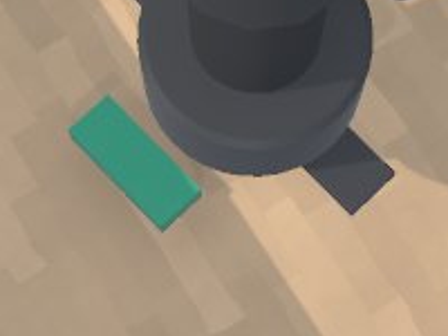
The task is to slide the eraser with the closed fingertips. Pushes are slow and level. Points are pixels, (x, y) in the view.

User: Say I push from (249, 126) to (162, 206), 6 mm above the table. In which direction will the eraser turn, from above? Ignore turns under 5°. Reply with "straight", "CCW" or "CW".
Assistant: CW
